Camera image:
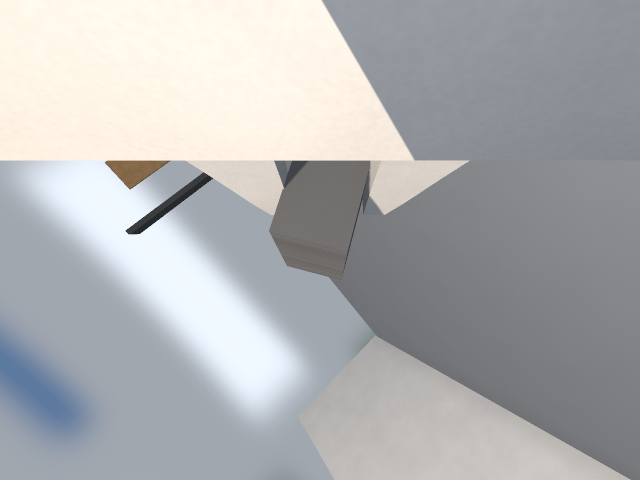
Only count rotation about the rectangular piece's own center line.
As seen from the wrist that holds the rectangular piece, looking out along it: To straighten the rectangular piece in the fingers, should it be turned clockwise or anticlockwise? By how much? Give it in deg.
Anticlockwise, 15°

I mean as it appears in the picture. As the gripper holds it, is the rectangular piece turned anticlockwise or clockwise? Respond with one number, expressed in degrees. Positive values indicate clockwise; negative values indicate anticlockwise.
15

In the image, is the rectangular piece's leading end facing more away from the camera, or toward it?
Away

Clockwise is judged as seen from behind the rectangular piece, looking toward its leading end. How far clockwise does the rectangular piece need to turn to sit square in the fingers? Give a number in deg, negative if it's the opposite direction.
-15
